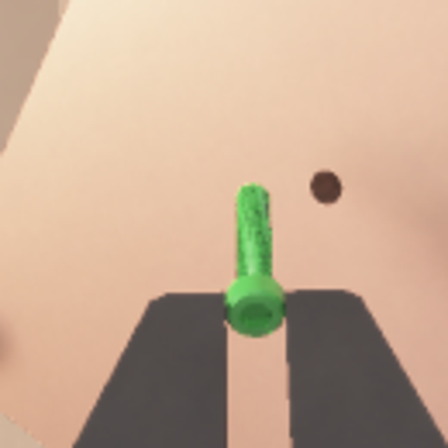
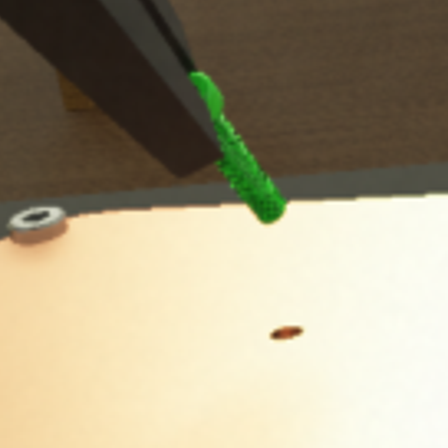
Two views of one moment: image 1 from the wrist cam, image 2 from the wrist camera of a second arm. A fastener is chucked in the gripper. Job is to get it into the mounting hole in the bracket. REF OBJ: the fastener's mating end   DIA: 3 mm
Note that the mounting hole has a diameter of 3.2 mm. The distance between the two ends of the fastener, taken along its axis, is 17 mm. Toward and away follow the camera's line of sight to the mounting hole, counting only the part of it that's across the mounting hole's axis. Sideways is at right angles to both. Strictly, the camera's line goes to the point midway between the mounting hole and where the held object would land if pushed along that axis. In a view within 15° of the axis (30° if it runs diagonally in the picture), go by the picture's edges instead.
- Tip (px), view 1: [253, 197]
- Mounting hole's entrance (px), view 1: [326, 187]
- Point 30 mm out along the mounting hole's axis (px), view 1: [161, 262]
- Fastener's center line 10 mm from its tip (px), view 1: [254, 262]
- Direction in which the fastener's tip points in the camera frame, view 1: [-0.02, -0.51, 0.86]
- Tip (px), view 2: [272, 212]
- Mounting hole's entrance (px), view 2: [286, 333]
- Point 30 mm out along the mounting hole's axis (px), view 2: [222, 5]
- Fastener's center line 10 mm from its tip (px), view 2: [223, 145]
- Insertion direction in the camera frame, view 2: [0.18, 0.91, 0.38]
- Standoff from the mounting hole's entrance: 10.5 mm
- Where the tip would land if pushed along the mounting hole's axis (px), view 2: [293, 322]
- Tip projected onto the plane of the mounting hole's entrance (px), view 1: [304, 174]
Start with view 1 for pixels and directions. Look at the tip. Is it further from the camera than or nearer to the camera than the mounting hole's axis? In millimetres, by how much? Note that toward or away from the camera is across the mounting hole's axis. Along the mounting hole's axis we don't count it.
1.5 mm further
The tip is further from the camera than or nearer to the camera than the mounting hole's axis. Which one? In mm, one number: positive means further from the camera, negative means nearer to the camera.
1.5
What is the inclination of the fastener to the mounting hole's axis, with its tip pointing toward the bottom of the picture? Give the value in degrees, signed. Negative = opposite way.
-30
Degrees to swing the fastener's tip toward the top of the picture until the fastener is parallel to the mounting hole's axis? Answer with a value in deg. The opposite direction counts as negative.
-30
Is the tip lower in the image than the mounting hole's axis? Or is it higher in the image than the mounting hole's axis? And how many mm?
1.8 mm higher
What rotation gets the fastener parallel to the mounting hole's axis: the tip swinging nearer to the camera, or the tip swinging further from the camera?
Nearer
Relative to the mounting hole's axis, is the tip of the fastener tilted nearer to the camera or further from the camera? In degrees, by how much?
16° further
